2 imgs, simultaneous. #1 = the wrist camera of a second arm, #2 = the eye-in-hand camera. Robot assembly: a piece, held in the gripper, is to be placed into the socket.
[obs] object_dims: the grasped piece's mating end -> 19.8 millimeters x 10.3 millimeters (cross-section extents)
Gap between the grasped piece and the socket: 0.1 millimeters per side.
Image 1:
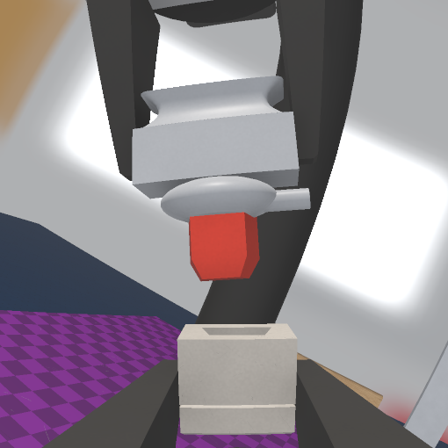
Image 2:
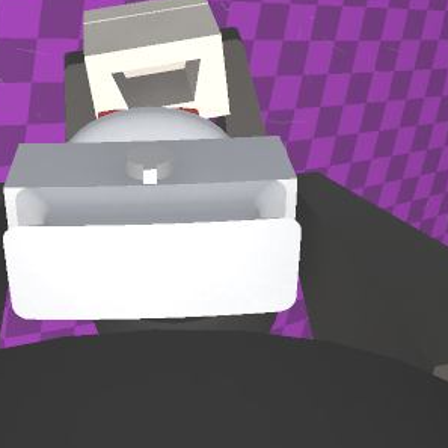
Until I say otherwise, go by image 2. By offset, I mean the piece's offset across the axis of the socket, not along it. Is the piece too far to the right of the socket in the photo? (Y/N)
N
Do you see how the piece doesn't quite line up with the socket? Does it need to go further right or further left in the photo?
It needs to go further right.
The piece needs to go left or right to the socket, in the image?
Right
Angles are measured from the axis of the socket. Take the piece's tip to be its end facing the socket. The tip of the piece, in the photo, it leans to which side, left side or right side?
right
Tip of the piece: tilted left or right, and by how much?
Right by 2.8°
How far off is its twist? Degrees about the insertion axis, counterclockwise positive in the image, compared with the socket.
-6.9
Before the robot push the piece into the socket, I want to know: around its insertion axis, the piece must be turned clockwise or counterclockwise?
Counterclockwise
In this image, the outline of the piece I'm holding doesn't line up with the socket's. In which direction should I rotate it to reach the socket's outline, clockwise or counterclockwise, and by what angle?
Counterclockwise, 6.9°.
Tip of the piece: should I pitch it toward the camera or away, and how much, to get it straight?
Toward, 8.8°
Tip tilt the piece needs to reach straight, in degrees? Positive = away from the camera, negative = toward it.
-8.8°
